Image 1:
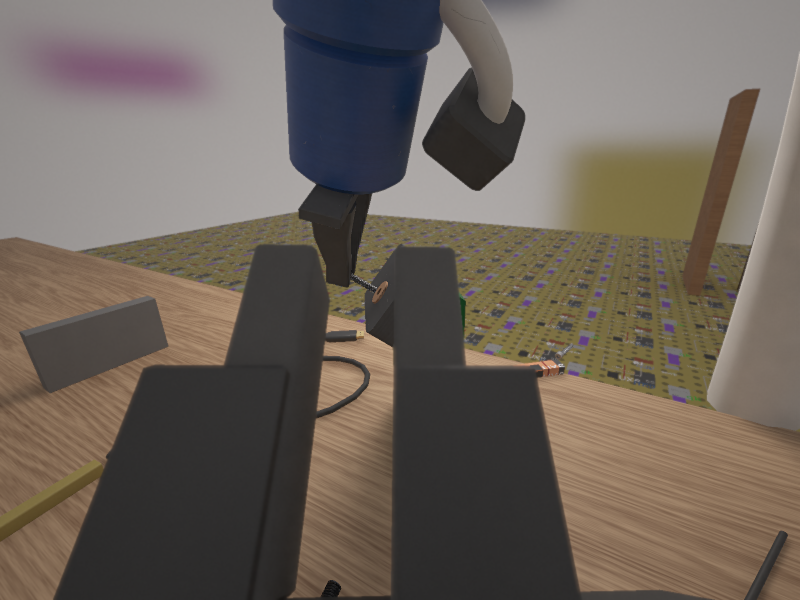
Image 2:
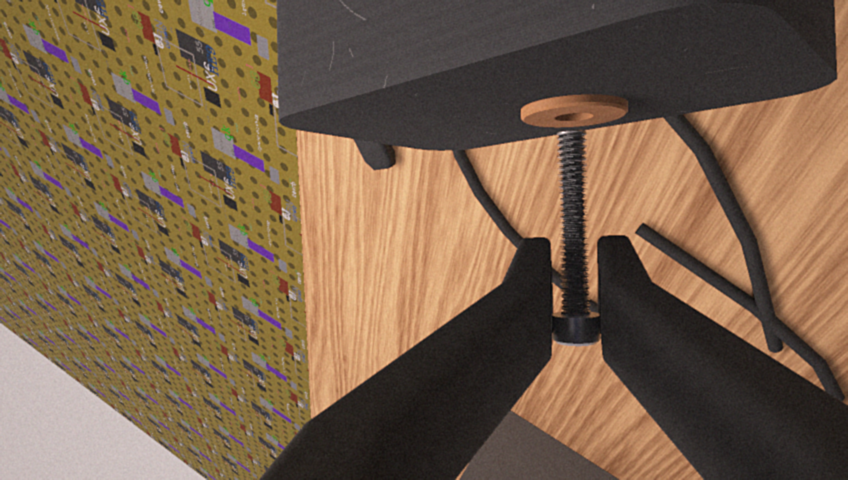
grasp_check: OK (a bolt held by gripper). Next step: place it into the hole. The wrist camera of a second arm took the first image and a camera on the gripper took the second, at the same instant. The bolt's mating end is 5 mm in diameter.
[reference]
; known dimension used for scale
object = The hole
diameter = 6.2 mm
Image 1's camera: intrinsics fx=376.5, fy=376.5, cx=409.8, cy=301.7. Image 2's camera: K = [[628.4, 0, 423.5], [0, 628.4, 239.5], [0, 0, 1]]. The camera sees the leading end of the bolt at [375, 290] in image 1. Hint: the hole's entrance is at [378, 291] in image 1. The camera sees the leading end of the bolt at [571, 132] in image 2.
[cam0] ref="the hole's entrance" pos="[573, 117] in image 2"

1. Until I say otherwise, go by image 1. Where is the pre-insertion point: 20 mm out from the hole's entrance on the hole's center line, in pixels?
[353, 275]
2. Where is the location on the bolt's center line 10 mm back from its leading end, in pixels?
[362, 283]
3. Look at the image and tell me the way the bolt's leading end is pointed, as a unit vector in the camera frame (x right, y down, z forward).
[0.83, 0.48, 0.27]
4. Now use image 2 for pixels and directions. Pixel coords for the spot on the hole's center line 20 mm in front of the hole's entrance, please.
[577, 239]
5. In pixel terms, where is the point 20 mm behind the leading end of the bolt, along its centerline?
[574, 252]
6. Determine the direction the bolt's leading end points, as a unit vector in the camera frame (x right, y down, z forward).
[-0.03, -1.00, -0.04]
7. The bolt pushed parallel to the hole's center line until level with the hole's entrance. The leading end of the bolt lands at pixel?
[571, 118]
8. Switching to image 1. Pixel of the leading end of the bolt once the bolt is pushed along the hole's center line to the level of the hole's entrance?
[378, 292]
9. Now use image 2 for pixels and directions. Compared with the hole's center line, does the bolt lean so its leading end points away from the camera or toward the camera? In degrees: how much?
3.4 degrees toward
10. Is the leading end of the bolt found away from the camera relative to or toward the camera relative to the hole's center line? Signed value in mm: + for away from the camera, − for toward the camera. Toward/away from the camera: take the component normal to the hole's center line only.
+1
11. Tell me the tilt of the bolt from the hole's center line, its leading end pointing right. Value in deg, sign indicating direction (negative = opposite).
+0.3
